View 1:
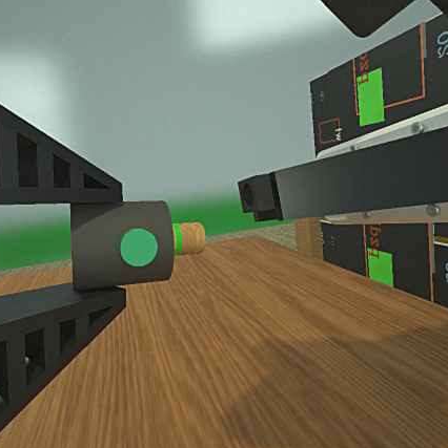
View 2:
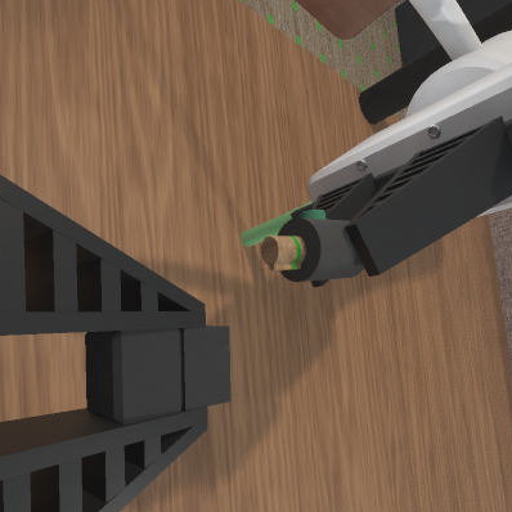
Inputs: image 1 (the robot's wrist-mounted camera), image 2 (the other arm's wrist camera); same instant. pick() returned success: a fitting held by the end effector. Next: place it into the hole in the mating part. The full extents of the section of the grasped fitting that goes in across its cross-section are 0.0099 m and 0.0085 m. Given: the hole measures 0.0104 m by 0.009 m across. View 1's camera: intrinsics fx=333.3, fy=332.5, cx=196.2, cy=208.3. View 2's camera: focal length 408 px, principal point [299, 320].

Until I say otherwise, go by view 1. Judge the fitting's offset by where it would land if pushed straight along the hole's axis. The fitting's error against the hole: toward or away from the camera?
Toward
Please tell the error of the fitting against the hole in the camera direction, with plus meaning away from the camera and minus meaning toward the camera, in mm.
-27.9 mm
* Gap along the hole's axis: 28.1 mm
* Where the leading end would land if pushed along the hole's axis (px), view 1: [290, 219]
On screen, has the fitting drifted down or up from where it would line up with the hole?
Down
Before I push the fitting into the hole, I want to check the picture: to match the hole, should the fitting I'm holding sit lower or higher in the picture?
higher
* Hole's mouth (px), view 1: [247, 195]
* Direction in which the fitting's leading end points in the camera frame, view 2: [-0.74, 0.12, -0.66]
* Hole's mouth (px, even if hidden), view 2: [212, 361]
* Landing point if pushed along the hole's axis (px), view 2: [183, 237]
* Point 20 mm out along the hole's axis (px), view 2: [276, 353]
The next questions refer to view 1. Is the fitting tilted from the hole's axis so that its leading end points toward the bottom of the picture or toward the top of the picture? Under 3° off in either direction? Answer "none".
Down
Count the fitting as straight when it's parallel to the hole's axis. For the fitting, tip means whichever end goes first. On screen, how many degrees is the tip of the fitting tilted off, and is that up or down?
7°, down
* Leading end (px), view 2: [269, 250]
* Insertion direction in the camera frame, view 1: [0.95, -0.17, 0.25]
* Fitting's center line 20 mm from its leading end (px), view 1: [126, 242]
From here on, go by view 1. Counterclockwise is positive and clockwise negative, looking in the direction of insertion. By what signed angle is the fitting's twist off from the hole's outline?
-4°
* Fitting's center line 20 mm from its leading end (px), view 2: [319, 250]
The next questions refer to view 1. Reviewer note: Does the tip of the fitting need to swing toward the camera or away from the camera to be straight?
The tip needs to swing 6° toward the camera.
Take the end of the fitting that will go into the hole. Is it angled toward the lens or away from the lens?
Away from the lens
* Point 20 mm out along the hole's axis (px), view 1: [196, 204]
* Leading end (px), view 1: [200, 237]
